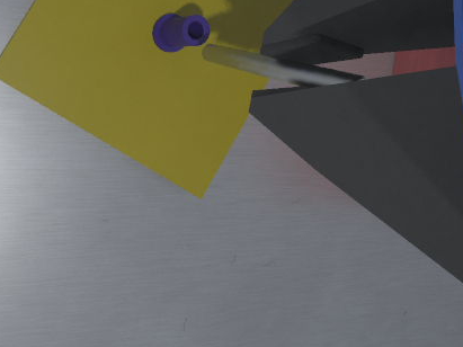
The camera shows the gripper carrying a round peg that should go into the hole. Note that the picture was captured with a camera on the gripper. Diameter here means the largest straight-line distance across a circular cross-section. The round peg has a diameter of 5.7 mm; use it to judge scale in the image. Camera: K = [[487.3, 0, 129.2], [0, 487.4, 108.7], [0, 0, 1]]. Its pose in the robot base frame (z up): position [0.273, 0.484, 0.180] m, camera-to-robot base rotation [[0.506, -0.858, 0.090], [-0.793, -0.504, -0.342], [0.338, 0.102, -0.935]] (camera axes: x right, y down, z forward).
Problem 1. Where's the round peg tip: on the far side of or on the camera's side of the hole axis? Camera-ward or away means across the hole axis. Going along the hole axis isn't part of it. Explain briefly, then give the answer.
Tip at (208, 52), hole at (196, 30)
Gap along the axis ≈ 11.4 mm
Pushed straight in, it lands at (192, 52)
Its miss has a component of 4.9 px towards the camera
Scale that way ≈ 2.61 px/mm
Offset = 4.9 / 2.61 = 1.9 mm
Answer: camera's side

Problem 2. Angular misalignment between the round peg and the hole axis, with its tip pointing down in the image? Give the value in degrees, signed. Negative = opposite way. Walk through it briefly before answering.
Tip at (208, 52)
50 mm back along its center line: (318, 79)
If it were straight, that would be at (317, 50)
The difference has a component of 28.8 px down in the image
At about 4.41 px/mm, that's 28.8 / 4.41 = 6.5 mm
Its back end leans asin(6.5 / 50) = 7° that way, so its tip points up in the image
Answer: -7

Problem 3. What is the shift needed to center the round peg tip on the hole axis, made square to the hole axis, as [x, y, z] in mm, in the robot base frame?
[7.1, 2.8, 0.0]

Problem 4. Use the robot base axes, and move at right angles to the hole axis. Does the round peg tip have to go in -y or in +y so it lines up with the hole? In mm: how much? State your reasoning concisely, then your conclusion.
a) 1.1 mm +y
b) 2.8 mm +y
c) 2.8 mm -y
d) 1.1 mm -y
Move down in the image ≈ -7.4 mm, along [-0.81, -0.59, 0.00]
Move away from the camera ≈ 1.9 mm, along [0.59, -0.81, 0.00]
y: -7.4 × -0.59 + 1.9 × -0.81 = 2.8 mm
Answer: b

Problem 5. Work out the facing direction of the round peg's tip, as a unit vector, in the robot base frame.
[0.10, 0.09, -0.99]

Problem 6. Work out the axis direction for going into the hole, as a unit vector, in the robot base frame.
[0.00, 0.00, -1.00]

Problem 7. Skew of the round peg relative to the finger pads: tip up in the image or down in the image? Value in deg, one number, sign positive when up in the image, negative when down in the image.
13

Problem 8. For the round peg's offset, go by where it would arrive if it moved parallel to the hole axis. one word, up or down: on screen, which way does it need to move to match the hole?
up

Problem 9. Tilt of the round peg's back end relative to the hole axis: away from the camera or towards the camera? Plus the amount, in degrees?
1° away
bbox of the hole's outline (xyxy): [188, 21, 204, 39]
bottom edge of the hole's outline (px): (196, 39)
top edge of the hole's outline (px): (195, 21)
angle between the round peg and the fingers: 14°
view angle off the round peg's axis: 31°
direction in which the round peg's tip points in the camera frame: [-0.36, -0.23, 0.91]
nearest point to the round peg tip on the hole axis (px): (212, 28)
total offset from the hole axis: 7.6 mm
